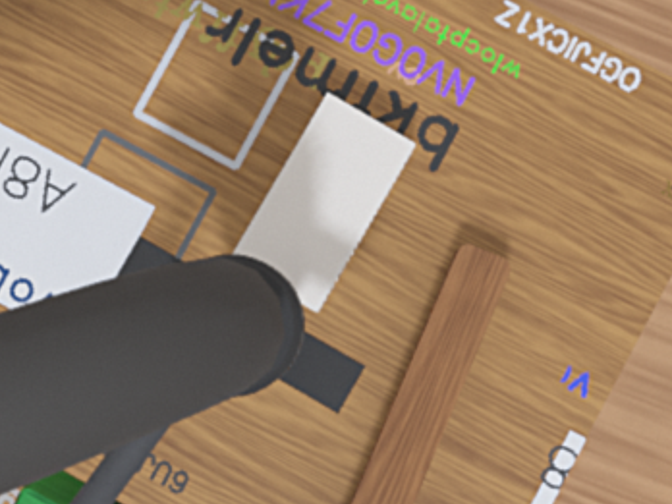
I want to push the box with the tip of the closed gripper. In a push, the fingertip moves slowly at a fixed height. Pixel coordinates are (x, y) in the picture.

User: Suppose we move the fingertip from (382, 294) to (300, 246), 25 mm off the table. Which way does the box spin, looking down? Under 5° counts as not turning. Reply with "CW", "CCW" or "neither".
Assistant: CW
